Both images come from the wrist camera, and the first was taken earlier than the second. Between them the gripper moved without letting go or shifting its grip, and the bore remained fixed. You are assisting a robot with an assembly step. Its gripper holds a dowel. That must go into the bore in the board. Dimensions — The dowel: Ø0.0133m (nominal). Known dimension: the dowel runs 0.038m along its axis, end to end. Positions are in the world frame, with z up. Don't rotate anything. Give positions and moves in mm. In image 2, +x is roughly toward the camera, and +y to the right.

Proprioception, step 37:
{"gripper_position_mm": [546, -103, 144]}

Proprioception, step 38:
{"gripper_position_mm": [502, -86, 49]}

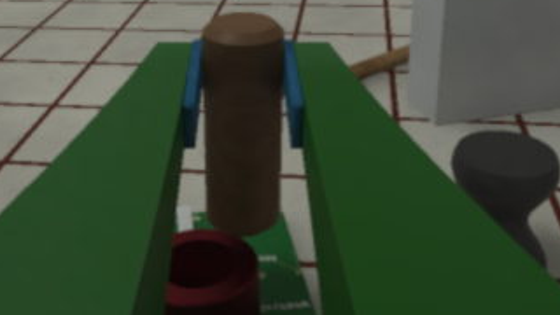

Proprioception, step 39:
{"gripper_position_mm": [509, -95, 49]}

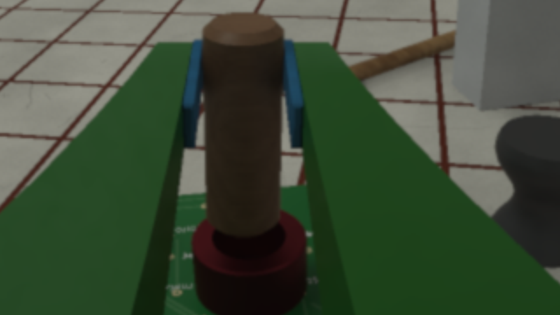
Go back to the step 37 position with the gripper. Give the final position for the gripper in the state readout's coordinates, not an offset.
[546, -103, 144]
